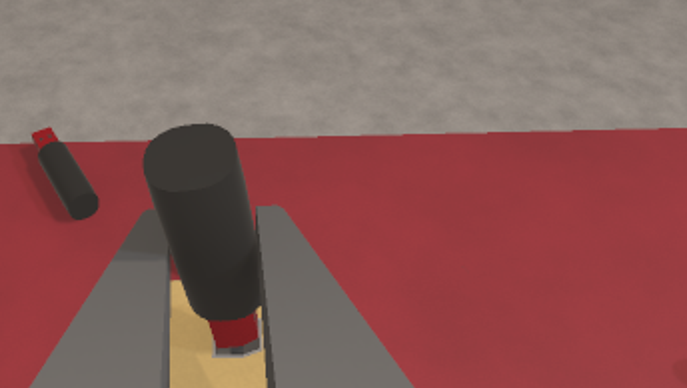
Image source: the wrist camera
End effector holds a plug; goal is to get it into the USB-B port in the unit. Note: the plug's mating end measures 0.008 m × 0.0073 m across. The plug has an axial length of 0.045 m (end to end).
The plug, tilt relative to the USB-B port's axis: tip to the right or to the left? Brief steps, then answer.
Tip at [237, 326]
30 mm back along its center line: [208, 224]
If it were straight, that would be at [237, 206]
The difference has a component of 28.8 px to the left
At about 6.89 px/mm, that's 28.8 / 6.89 = 4.2 mm
Its tail end leans asin(4.2 / 30) = 8° that way, so its tip points to the right
=> Right
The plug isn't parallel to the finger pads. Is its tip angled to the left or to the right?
Right
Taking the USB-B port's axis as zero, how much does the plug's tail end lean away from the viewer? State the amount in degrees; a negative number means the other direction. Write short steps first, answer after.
If it were straight, the plug would be seen about 34° from end-on
It's seen about 29° from end-on
Its tail end leans 34 - 29 = 5° toward the viewer, so its tip points away from the viewer
=> -5
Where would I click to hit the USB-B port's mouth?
[237, 334]
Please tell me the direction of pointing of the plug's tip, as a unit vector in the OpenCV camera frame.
[0.17, 0.66, 0.73]
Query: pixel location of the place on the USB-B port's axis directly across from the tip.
[237, 326]
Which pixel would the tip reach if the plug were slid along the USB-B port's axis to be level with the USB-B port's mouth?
[237, 334]
